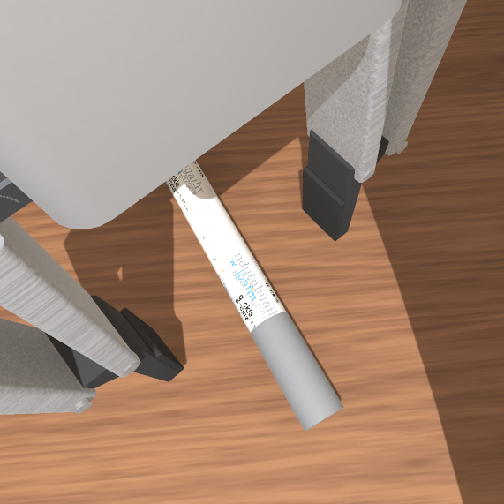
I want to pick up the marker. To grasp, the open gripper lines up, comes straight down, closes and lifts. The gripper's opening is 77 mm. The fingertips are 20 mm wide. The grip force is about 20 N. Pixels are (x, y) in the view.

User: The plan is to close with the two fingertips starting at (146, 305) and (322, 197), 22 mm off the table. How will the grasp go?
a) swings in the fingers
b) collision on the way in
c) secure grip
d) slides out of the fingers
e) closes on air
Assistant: e
